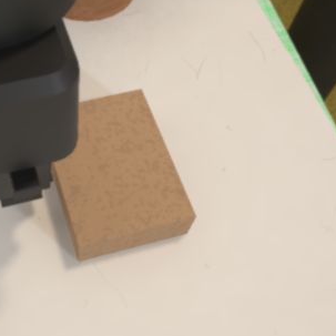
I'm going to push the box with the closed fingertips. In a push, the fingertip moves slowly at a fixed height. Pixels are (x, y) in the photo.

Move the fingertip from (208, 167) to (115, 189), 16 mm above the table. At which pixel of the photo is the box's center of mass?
(111, 171)

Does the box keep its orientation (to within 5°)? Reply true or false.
false
